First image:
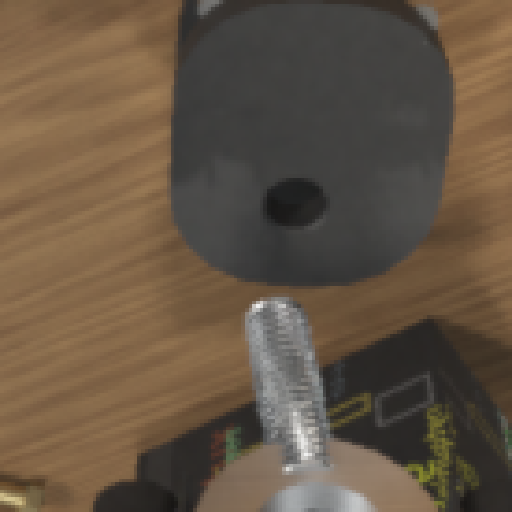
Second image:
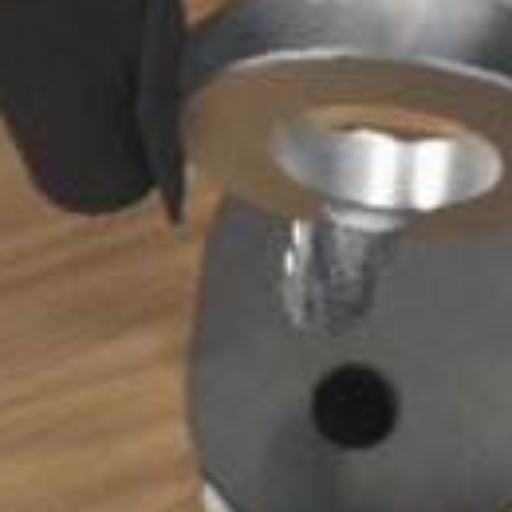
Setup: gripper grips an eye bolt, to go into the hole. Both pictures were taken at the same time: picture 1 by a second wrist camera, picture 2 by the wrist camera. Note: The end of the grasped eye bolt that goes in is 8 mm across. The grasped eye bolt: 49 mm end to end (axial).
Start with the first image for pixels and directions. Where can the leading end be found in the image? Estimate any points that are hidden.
(275, 317)
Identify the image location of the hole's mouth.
(295, 206)
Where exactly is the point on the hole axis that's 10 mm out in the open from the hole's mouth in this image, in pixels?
(298, 249)
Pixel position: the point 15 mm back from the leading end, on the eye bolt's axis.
(292, 408)
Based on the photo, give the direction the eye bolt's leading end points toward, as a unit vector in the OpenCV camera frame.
[-0.16, -0.57, 0.81]
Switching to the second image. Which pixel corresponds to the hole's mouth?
(355, 406)
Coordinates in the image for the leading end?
(325, 294)
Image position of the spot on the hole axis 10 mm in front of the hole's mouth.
(358, 375)
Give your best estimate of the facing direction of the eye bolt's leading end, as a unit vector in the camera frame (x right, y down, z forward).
[-0.16, 0.22, 0.96]
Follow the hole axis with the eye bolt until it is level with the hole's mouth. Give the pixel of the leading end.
(322, 387)
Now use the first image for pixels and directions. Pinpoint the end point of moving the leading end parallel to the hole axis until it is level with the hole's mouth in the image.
(271, 195)
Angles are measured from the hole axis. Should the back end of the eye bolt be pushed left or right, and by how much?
Left, 6°
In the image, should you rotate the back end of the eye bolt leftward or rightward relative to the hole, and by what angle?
Leftward, 6°
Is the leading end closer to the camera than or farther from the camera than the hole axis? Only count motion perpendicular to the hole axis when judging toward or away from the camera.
Closer
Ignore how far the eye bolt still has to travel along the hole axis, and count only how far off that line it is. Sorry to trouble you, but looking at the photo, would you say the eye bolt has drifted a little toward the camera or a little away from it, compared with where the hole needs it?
toward
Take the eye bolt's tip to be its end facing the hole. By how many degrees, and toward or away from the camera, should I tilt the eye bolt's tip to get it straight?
4 degrees, away from the camera.
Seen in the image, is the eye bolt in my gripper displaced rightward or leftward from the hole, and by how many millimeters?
Leftward, 3.5 mm
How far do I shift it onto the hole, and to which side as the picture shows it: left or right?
3.5 mm to the right
